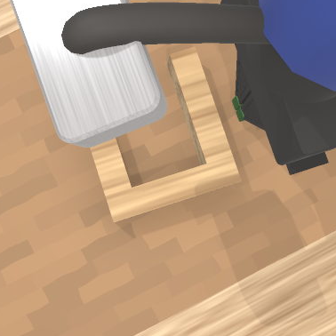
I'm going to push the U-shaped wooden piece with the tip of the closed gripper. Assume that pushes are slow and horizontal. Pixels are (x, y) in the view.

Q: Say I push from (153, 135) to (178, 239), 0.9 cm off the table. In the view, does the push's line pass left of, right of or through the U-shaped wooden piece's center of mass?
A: Through it

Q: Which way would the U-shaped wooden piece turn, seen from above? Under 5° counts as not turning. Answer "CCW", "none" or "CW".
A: none
